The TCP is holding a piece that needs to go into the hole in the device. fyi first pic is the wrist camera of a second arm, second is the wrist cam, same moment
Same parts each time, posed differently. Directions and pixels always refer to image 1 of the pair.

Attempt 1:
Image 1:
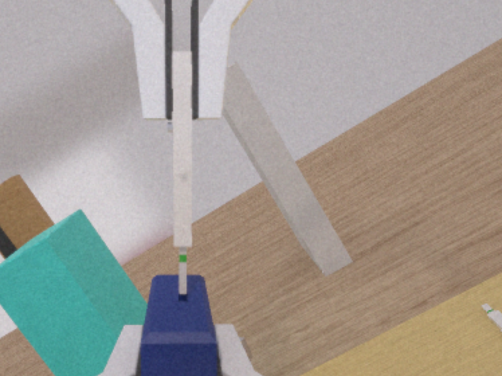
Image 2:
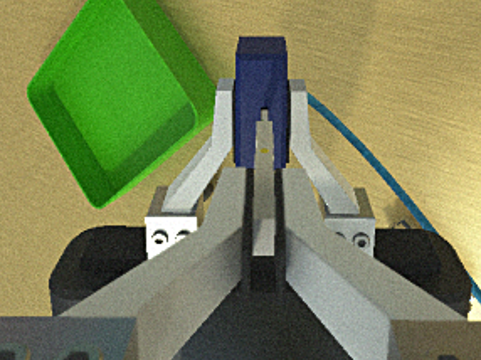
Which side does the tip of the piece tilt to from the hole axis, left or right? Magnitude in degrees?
0°

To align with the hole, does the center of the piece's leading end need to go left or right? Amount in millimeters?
0.0 mm

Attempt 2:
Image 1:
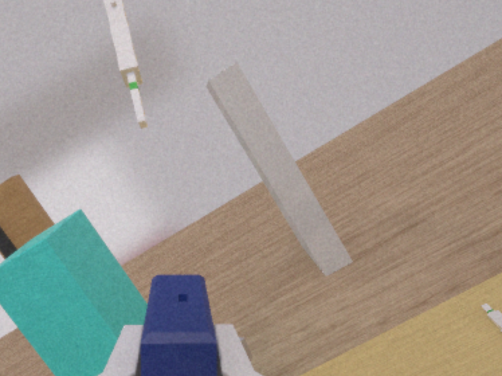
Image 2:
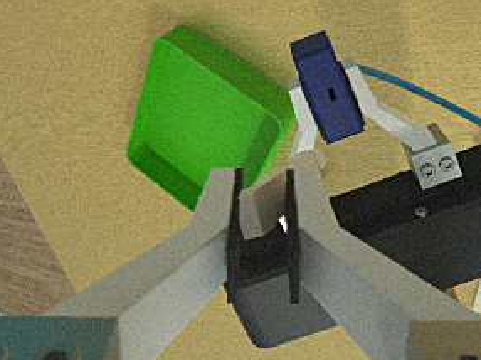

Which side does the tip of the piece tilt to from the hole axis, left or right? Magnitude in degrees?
Right, 12°

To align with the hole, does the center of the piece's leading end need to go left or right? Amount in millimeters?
Right, 9.2 mm

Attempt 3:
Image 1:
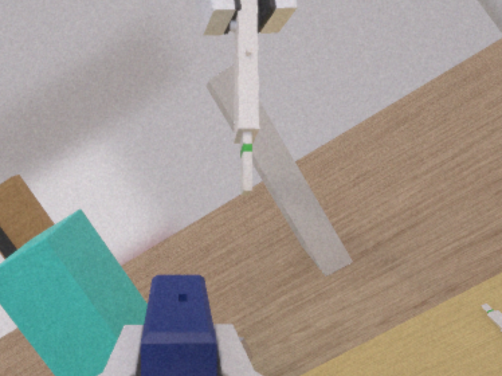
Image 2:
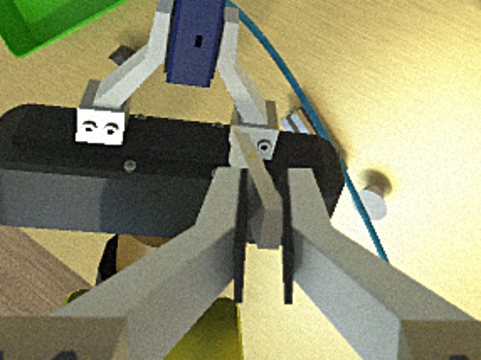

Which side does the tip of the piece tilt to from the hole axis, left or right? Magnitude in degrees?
Left, 1°

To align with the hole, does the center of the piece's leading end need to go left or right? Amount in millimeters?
Left, 14.3 mm

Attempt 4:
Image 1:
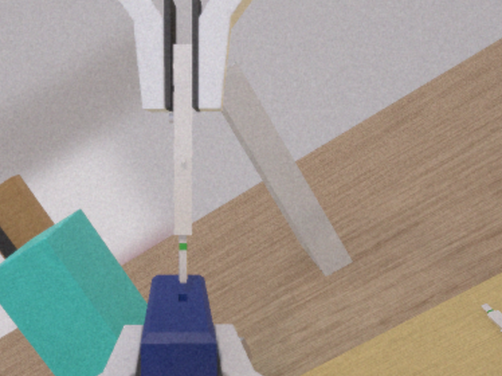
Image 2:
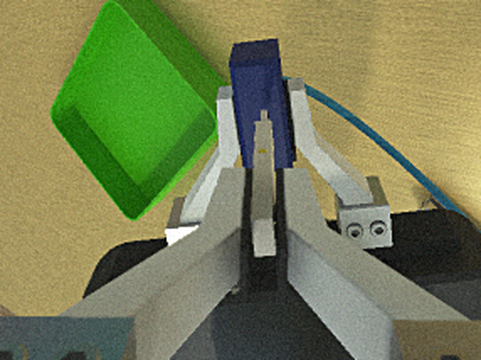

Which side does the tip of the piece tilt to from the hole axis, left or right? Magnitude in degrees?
0°

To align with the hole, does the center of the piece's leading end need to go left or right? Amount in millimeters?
Left, 0.1 mm

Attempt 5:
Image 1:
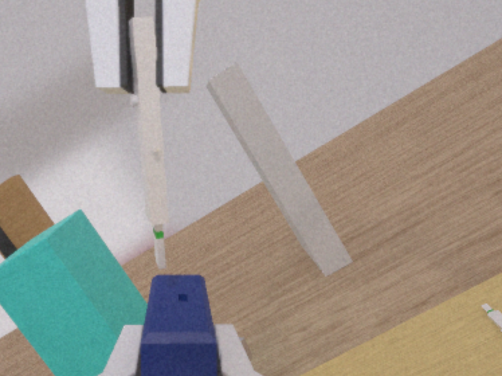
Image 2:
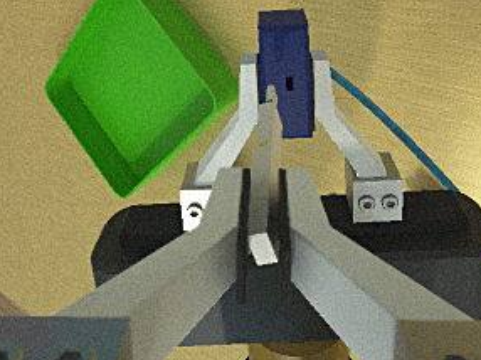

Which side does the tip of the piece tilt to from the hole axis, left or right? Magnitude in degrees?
Right, 3°

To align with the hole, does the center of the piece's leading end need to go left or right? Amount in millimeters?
Right, 5.4 mm

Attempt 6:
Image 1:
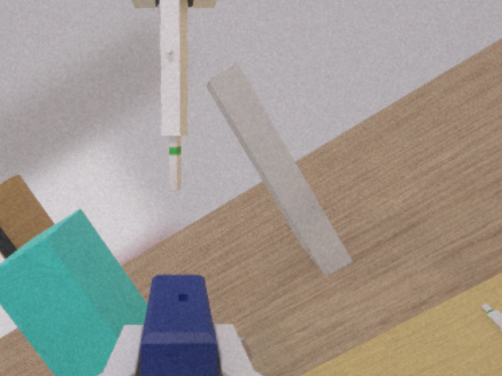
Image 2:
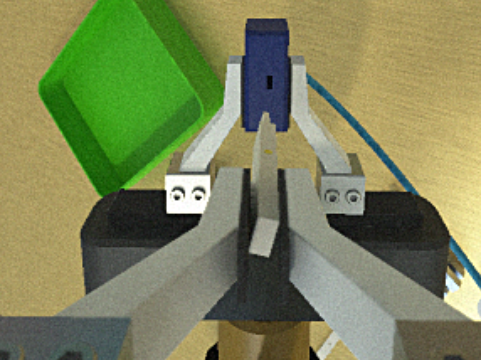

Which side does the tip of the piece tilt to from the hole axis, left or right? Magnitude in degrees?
0°

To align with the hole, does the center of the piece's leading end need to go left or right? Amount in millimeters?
Right, 1.6 mm
